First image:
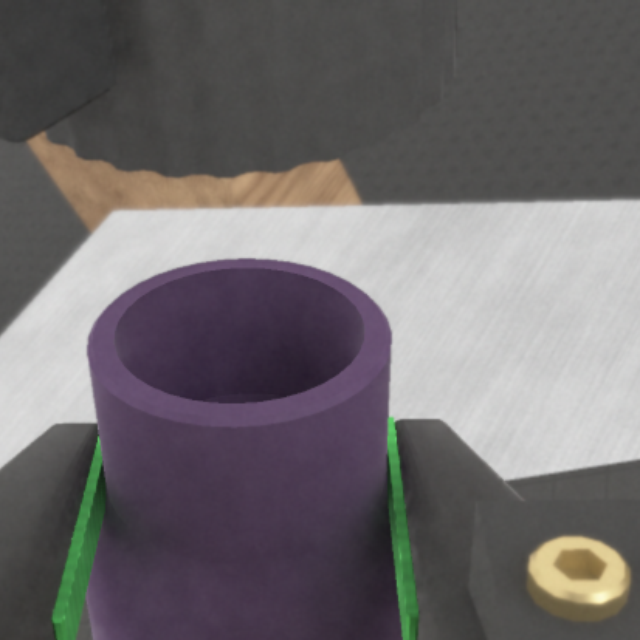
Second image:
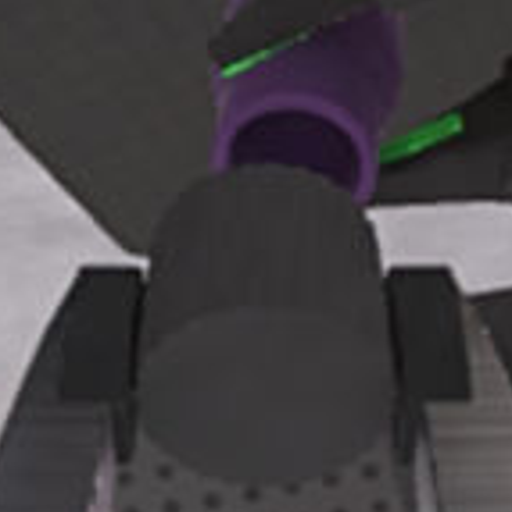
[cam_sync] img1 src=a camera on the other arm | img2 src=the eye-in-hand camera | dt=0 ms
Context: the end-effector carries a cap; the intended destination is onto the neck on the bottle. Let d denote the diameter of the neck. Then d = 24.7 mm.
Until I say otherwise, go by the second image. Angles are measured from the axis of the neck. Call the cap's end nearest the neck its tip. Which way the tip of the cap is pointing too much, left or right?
It points too much to the left.

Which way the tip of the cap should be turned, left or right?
It should be turned to the right.

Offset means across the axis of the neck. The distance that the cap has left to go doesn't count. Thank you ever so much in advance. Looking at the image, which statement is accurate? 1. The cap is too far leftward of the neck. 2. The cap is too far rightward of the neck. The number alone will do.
1

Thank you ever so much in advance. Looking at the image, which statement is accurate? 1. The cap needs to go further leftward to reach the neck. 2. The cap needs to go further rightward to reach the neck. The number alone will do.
2

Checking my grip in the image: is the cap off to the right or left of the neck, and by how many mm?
Left, 1.9 mm
